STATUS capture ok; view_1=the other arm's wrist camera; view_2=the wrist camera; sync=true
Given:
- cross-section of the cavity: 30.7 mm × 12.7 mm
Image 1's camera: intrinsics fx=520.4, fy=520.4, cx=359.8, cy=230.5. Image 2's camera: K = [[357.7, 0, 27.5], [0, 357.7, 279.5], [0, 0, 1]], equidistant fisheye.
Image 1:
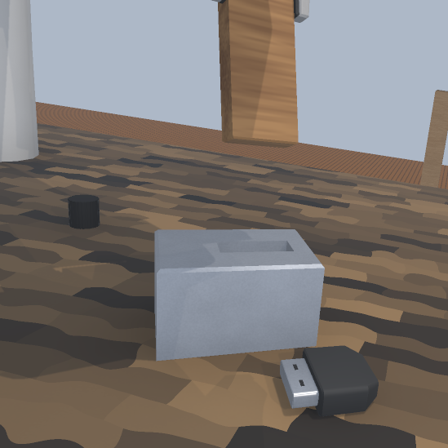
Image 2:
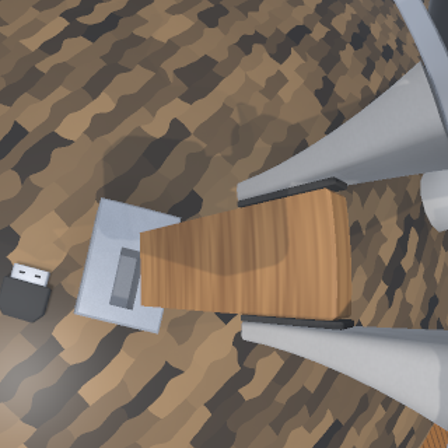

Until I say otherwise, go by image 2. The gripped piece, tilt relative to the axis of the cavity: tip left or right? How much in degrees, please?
21.1 deg left

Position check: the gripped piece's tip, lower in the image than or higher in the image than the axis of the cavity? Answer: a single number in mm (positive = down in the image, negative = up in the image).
1

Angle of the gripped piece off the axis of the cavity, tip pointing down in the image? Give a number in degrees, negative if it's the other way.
-3.9

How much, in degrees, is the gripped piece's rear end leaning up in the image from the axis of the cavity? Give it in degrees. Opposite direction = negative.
-3.9

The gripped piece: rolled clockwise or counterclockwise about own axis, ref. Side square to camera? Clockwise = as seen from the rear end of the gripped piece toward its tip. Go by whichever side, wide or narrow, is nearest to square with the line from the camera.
Clockwise

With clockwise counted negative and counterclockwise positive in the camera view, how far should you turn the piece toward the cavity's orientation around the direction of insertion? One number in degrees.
-14.5°

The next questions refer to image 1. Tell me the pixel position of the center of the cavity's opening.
(255, 246)

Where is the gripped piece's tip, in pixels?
(261, 143)

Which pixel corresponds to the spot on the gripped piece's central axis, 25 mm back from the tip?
(259, 81)

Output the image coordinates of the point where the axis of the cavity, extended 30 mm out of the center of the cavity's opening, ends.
(259, 177)

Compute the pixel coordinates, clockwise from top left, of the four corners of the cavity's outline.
(216, 241), (287, 240), (294, 251), (220, 252)

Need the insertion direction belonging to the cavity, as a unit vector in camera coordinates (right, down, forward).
[-0.12, 0.94, 0.31]

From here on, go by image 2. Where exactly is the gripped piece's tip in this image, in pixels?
(150, 269)

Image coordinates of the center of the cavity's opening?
(127, 278)

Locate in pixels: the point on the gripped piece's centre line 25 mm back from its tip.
(191, 266)

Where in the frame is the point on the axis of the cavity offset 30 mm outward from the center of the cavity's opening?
(139, 271)

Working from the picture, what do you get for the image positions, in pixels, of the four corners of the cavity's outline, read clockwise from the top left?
(121, 246), (145, 252), (132, 310), (108, 304)

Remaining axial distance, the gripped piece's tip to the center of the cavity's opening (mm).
44 mm

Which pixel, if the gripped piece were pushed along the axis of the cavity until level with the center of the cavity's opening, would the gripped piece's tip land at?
(130, 279)

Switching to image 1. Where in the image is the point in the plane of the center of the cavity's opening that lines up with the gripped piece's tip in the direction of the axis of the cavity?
(254, 244)
